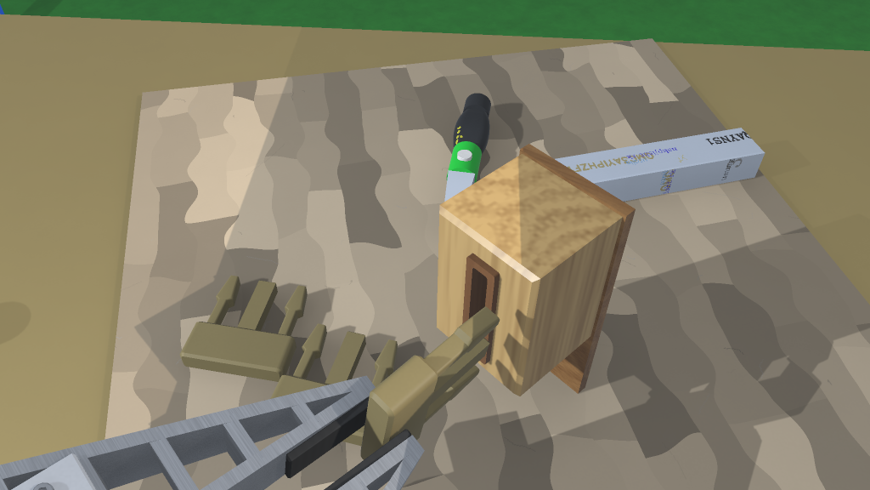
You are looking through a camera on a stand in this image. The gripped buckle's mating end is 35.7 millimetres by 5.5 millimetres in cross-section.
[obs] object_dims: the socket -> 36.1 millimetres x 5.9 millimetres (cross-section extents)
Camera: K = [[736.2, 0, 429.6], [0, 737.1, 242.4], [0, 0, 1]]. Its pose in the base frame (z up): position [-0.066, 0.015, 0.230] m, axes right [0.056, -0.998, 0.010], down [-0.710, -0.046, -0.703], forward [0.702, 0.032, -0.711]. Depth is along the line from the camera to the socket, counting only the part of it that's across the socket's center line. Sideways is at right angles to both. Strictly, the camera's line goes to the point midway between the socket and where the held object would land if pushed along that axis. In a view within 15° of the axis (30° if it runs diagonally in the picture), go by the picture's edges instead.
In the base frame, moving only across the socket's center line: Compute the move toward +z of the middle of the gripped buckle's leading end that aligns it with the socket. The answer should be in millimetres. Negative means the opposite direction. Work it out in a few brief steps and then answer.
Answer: Move toward the bottom of the picture ≈ -7.4 mm, along [-0.62, -0.64, -0.46]
Move away from the viewer ≈ 5.4 mm, along [0.32, 0.33, -0.89]
z: -7.4 × -0.46 + 5.4 × -0.89 = -1.4 mm
=> -1.4
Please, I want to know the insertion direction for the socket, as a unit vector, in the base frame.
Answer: [0.72, -0.70, 0.00]
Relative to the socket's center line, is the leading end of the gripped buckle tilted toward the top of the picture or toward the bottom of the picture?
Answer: Up
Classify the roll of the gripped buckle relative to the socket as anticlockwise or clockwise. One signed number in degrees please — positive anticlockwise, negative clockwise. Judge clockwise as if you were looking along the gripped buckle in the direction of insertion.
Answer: -10
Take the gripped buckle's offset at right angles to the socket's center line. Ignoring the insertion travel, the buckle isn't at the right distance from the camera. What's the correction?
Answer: Move it farther from the camera.
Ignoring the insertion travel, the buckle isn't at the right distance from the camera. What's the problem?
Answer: It's too close to the camera.
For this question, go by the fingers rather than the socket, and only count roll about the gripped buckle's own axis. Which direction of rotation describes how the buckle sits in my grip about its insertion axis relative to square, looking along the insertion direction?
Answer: Counterclockwise
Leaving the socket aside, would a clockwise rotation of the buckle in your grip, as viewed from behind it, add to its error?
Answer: No
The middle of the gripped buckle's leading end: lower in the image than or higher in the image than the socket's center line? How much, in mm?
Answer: Lower, 7.4 mm
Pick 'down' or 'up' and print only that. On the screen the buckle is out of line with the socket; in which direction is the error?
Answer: down
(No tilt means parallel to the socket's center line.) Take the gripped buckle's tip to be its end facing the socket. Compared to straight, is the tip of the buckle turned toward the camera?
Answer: No
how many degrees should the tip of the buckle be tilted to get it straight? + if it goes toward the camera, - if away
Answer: +2°
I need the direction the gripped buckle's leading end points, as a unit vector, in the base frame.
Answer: [0.76, -0.65, 0.00]
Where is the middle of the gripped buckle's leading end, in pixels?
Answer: x=481, y=342
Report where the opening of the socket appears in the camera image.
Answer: x=476, y=313
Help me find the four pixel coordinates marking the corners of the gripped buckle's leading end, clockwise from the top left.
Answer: x=485, y=305, x=500, y=318, x=477, y=375, x=464, y=363
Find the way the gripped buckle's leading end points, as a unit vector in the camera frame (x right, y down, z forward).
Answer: [0.69, -0.51, 0.51]
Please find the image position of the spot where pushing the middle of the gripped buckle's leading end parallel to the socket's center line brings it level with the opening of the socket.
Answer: x=499, y=328
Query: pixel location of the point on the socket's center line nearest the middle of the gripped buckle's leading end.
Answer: x=458, y=326
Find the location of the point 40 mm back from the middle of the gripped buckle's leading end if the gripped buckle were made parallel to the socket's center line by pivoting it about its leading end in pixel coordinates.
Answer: x=372, y=426
